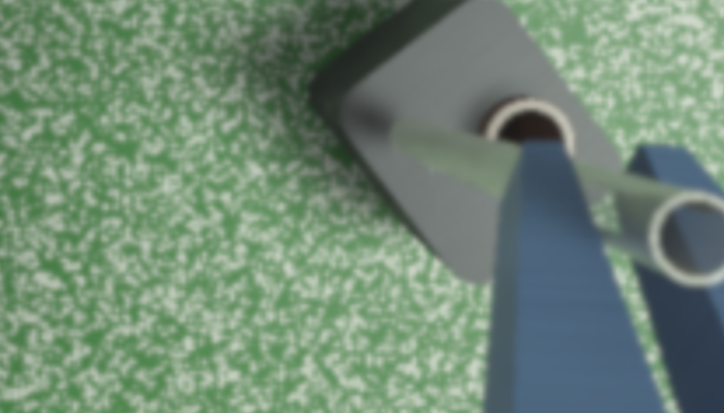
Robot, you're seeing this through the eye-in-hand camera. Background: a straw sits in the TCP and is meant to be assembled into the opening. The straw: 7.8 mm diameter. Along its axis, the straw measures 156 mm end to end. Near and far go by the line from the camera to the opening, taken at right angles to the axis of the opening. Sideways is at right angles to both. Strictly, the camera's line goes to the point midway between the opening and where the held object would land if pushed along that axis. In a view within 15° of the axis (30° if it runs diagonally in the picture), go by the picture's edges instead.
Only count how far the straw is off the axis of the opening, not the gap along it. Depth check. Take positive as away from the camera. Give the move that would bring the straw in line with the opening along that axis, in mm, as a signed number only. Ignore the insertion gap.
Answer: +24.9
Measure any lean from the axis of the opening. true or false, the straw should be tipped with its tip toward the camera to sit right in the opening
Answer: true
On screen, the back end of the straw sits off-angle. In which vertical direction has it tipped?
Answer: Up
